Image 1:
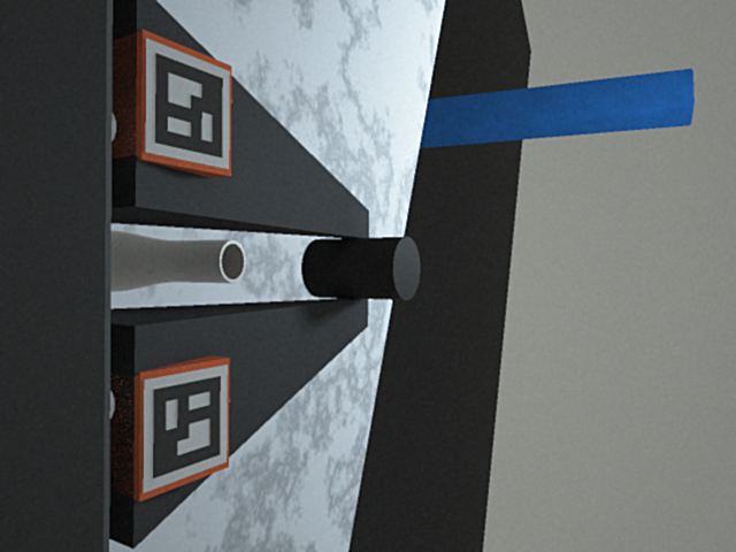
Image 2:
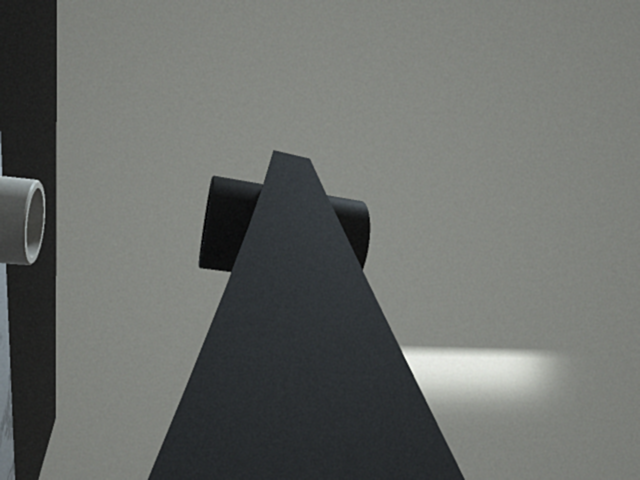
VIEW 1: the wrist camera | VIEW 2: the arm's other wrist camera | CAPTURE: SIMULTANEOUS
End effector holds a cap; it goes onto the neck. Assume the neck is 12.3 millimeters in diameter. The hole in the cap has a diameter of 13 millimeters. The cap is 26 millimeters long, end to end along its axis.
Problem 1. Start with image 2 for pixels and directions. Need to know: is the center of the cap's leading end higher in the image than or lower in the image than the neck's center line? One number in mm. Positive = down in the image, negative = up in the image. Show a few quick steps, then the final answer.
Leading end at (205, 221), neck at (35, 222)
Gap along the axis ≈ 24.2 mm
Pushed straight on, it lands at (43, 206)
Its miss has a component of 16.9 px up in the image
Scale that way ≈ 6.74 px/mm
Offset = 16.9 / 6.74 = 2.5 mm
So: -2.5
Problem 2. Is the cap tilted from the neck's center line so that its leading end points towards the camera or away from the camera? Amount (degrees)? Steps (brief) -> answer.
Leading end at (205, 221)
20 mm back along its center line: (319, 238)
If it were straight, that would be at (318, 232)
The difference has a component of 1.9 px towards the camera
At about 1.72 px/mm, that's 1.9 / 1.72 = 1.1 mm
Its tail end leans asin(1.1 / 20) = 3° that way, so its leading end points away from the camera
So: Away, 3°
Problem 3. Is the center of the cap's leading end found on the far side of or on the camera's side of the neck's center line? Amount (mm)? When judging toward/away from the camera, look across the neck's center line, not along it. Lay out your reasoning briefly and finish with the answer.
Image 2: leading end at (205, 221), neck at (35, 222)
Image 1: leading end at (317, 268), neck at (233, 261)
Let g be the gap along the axis, d the offset away from image 2's camera, and s the offset downward in image 2
s ≈ -2.5 mm
In image 2 it looks 24.6 mm out along the axis: 0.98 g + 0.2 d = 24.6
In image 1 it looks 1.7 mm across the axis (down is positive): 0.77 d + 0.64 s = 1.7
Solving: g = 24.2 mm, d = 4.3 mm
So: Far side, 4.3 mm
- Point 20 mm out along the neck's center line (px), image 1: (294, 261)
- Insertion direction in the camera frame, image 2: [-0.95, -0.09, -0.30]
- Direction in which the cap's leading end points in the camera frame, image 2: [-0.96, -0.14, -0.25]
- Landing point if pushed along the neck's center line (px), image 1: (243, 267)
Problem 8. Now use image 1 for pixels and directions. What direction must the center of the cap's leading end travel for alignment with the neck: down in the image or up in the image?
Up
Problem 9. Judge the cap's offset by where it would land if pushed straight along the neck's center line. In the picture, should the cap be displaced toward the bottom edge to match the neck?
No
